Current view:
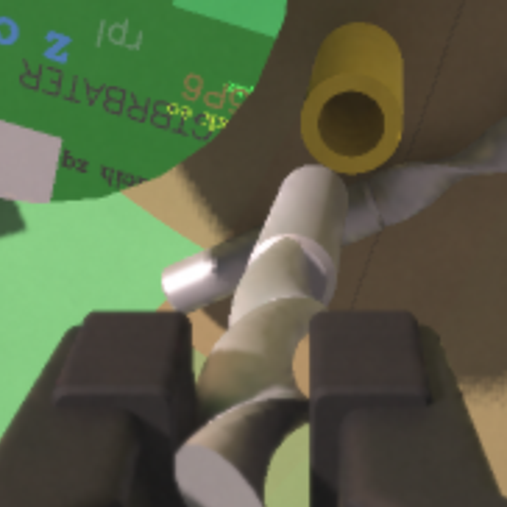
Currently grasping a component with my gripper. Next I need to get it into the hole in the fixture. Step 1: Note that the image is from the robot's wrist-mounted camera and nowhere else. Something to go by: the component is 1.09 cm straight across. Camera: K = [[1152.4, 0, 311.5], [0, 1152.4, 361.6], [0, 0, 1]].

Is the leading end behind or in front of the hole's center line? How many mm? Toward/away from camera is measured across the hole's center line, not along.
8.8 mm behind
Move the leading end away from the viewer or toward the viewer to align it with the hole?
Toward
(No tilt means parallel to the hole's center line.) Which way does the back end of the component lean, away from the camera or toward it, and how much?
Toward the camera, 8 degrees.
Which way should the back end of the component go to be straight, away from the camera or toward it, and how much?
Away from the camera, 8 degrees.
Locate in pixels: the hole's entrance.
(351, 124)
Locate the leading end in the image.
(314, 198)
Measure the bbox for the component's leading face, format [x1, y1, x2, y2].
[286, 171, 341, 225]
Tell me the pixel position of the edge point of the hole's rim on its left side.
(318, 118)
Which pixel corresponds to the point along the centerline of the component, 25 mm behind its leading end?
(303, 235)
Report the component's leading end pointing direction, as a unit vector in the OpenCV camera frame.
[0.06, -0.34, 0.94]
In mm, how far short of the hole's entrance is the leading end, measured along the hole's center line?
13.6 mm
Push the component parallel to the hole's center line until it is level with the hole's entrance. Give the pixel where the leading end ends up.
(319, 170)
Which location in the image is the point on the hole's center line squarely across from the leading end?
(348, 149)
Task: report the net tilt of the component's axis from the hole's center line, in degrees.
8
